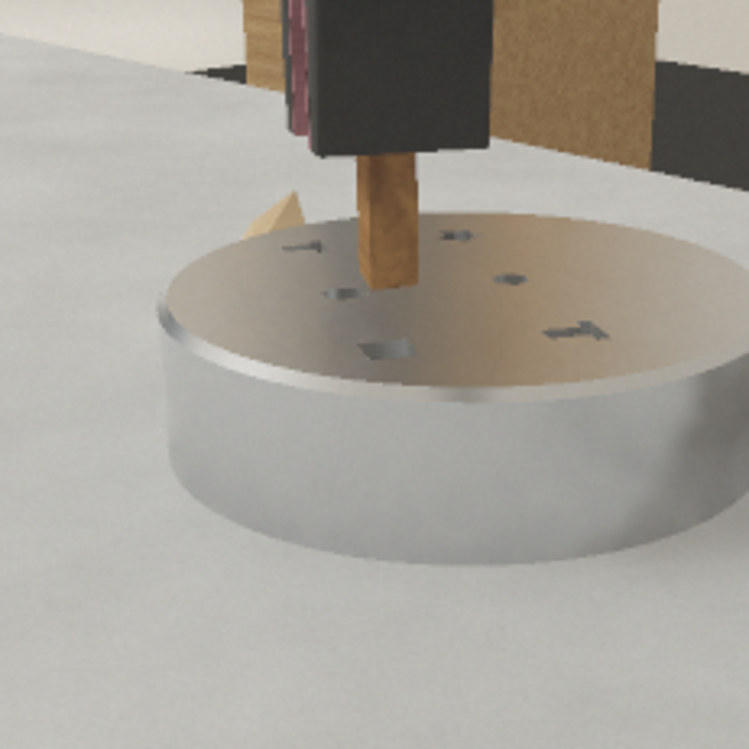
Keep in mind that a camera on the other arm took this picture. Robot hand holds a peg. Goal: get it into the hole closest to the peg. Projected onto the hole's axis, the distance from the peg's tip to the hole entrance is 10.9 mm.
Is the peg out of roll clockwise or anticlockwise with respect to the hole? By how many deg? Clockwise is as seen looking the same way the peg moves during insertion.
Hard to tell from this view: somewhere between 21 deg clockwise and 10 deg anticlockwise. A closer look or another angle would help.
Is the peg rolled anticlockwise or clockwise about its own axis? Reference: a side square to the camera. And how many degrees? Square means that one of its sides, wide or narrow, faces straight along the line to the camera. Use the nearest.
Can't tell exactly from this view: probably between 10 deg anticlockwise and 42 deg anticlockwise. I'd look again from closer, or from another side.
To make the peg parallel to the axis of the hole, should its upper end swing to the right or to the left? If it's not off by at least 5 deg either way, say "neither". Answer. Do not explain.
neither
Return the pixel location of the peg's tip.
(388, 280)
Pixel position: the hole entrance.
(388, 349)
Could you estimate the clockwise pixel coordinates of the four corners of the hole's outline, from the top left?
(356, 343), (406, 339), (421, 355), (369, 360)
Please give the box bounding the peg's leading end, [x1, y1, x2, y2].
[363, 269, 414, 290]
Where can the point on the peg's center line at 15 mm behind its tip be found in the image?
(386, 181)
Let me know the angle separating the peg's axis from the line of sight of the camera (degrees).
66 deg
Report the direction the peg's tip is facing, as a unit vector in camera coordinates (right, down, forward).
[-0.01, 0.84, 0.55]
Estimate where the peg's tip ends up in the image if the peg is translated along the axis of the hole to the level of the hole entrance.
(390, 351)
